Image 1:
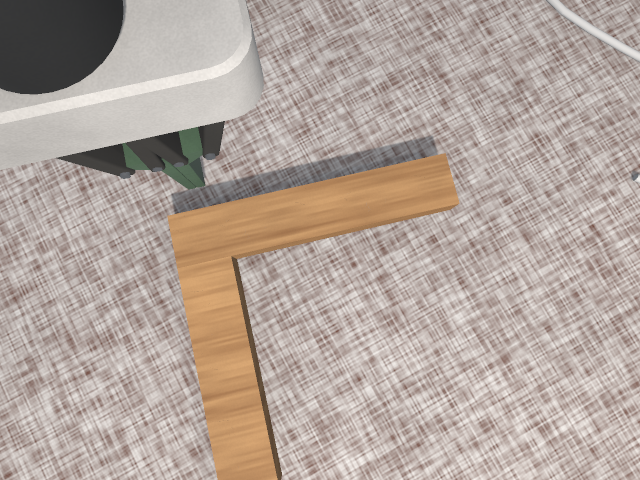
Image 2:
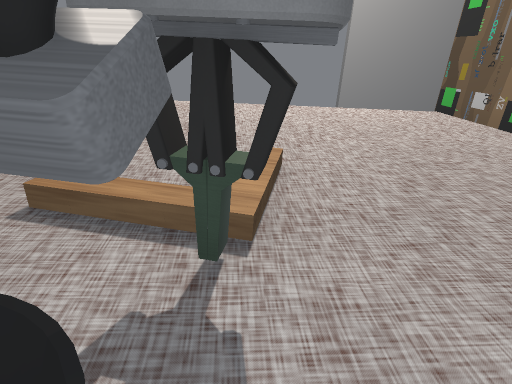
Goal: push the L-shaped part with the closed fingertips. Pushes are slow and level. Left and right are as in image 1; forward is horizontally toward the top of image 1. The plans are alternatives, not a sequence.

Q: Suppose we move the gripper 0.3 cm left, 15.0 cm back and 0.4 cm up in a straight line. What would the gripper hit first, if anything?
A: The L-shaped part

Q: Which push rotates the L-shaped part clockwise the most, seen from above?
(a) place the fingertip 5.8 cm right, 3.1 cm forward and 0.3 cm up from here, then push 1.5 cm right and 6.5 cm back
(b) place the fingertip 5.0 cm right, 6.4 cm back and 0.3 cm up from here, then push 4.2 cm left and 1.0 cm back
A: (a)

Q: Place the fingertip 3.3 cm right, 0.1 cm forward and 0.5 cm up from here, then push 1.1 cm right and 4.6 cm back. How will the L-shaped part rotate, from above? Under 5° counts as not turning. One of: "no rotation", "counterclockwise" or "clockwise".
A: no rotation

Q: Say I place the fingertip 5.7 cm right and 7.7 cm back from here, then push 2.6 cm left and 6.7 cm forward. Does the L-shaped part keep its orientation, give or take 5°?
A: Yes.

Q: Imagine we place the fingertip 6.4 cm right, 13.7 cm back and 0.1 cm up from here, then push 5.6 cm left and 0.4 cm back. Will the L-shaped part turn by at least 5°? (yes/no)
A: yes

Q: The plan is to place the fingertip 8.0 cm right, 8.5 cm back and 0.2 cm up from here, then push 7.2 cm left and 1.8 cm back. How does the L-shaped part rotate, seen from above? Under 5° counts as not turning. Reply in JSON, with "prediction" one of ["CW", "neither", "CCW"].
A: {"prediction": "CW"}

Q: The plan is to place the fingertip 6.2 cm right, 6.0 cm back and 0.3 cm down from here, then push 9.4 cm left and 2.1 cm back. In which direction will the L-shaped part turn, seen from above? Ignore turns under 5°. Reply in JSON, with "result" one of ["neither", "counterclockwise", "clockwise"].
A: {"result": "neither"}

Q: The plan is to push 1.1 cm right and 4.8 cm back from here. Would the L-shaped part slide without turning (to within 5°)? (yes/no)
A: no

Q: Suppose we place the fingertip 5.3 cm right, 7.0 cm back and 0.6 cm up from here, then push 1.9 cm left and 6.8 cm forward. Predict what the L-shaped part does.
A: It slides along with almost no turn.

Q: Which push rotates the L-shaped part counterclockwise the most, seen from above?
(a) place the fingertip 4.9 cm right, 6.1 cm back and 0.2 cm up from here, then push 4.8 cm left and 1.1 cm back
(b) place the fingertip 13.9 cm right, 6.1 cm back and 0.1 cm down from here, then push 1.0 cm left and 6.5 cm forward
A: (b)

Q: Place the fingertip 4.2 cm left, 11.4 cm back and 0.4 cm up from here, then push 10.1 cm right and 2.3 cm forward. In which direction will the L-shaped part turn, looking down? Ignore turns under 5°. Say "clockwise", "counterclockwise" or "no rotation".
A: counterclockwise

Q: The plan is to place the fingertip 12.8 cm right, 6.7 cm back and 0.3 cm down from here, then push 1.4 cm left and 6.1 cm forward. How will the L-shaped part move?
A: It slides, and turns counterclockwise by about 15° (seen from above).

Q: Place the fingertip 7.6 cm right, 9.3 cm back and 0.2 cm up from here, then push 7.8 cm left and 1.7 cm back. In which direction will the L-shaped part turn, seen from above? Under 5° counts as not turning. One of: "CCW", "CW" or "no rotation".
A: CW
